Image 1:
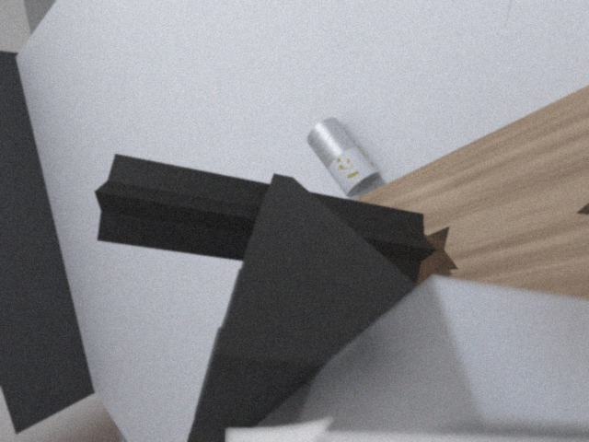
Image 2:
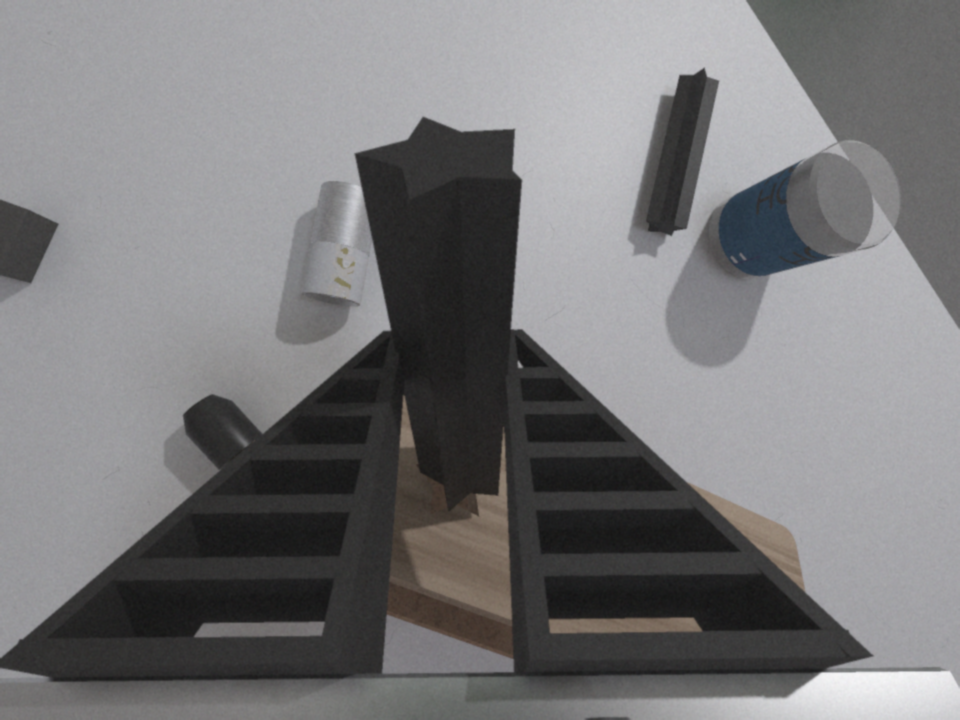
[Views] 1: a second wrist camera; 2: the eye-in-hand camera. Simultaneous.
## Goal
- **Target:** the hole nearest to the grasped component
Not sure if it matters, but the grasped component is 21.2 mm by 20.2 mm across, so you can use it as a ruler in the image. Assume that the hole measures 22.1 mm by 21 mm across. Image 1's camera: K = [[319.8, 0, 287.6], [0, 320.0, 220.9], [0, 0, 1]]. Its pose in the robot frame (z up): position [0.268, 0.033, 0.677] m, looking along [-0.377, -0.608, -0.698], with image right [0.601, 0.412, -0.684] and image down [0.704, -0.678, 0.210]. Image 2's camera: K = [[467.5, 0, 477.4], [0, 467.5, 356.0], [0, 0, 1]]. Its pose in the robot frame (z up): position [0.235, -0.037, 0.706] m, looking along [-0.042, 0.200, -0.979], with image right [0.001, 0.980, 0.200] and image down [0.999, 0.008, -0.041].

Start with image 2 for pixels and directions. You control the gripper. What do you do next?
Tilt the grasped component's rear end 22.6 degrees right and 6.1 degrees toward the bottom of the picture, pivoting on its leading end. Turn it 13.8 degrees clockwise, as seen from its rear end. Then slide it straight in.
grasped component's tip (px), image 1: (412, 249)
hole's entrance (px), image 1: (424, 254)
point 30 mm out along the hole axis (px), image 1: (361, 225)
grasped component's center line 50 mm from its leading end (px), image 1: (249, 221)
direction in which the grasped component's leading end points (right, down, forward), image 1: [0.96, 0.17, 0.21]
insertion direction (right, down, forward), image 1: [0.78, 0.32, 0.54]
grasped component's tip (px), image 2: (462, 472)
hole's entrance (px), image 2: (454, 480)
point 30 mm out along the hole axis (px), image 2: (501, 437)
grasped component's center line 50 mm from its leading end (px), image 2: (455, 343)
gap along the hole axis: 6.5 mm
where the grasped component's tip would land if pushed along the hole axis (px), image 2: (454, 480)
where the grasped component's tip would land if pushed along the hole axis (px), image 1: (424, 254)
